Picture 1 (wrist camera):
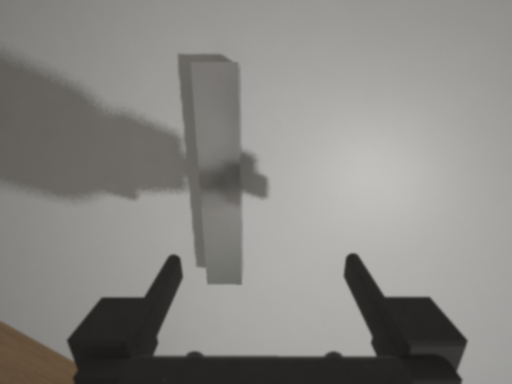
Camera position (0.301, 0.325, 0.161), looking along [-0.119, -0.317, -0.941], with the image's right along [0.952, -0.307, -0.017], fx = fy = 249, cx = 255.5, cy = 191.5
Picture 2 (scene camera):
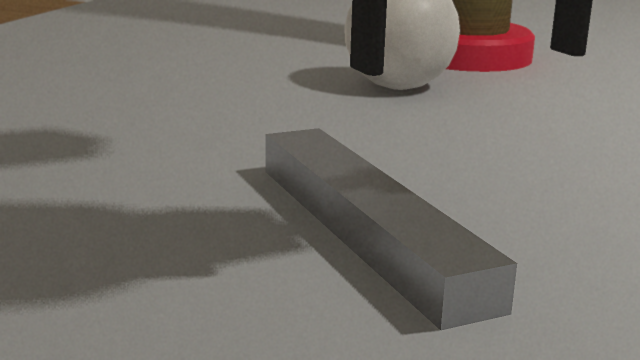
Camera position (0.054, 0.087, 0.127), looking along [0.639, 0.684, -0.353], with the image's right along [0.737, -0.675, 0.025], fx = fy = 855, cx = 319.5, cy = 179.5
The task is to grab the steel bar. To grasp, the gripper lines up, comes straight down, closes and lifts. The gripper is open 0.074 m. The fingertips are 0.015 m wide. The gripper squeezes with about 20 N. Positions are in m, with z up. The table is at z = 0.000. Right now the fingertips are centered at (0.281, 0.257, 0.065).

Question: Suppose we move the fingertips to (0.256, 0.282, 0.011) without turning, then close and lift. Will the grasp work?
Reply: Yes

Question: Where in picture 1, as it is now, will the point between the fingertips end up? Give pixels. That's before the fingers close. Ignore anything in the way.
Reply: (212, 192)
